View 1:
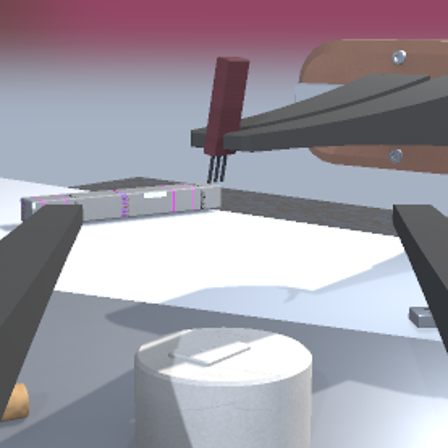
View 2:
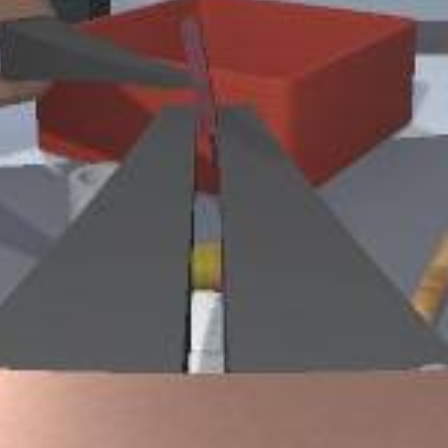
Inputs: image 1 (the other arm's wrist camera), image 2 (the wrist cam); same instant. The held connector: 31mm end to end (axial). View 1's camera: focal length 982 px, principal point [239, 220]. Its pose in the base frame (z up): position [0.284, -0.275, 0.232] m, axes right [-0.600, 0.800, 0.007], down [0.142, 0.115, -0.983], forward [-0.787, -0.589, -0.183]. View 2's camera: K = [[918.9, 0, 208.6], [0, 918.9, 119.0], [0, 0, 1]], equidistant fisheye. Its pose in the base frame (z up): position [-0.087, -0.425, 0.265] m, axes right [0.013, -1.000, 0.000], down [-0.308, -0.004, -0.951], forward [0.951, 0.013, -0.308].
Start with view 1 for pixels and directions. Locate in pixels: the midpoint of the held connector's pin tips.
[215, 182]

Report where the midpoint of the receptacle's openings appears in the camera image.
[209, 348]

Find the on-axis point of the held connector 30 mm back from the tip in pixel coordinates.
[233, 61]

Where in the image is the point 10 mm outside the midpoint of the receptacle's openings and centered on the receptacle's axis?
[209, 309]

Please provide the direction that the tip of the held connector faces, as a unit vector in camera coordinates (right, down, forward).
[-0.15, 0.95, 0.27]

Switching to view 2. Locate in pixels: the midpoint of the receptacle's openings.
[214, 326]

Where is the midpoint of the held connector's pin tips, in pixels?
[216, 161]

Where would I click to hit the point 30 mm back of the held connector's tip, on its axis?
[191, 24]

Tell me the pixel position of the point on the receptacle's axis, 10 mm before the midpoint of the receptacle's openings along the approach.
[214, 289]

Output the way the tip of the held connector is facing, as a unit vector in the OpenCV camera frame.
[0.17, 0.93, 0.31]

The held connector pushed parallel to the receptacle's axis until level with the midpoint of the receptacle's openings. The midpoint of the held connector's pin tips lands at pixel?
[215, 332]

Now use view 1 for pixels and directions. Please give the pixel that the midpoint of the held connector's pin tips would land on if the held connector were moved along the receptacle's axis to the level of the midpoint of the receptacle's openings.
[214, 345]

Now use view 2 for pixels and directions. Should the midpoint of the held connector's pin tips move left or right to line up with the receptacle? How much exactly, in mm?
left, 0.3 mm

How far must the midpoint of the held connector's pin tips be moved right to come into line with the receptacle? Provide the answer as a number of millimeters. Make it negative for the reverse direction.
-0.3

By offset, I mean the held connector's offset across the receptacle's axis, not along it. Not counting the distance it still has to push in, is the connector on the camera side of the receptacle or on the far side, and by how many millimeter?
On the camera side, 2.6 mm.

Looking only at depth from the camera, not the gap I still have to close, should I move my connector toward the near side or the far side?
Toward the far side.

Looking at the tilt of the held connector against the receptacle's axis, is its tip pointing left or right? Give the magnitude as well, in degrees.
right, 10°

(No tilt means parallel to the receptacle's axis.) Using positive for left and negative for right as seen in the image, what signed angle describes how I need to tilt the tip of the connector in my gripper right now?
10°

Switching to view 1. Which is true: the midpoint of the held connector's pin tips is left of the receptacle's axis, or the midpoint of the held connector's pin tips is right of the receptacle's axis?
right

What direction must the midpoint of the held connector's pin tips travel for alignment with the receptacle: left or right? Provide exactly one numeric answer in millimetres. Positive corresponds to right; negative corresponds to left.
-1.3
